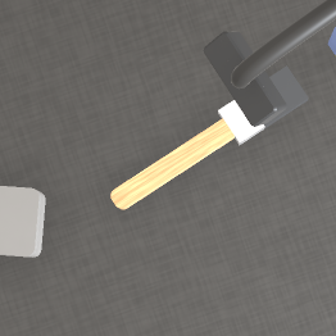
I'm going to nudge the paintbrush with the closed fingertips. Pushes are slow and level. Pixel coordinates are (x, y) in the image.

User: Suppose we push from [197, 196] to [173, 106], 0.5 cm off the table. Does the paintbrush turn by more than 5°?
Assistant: Yes.
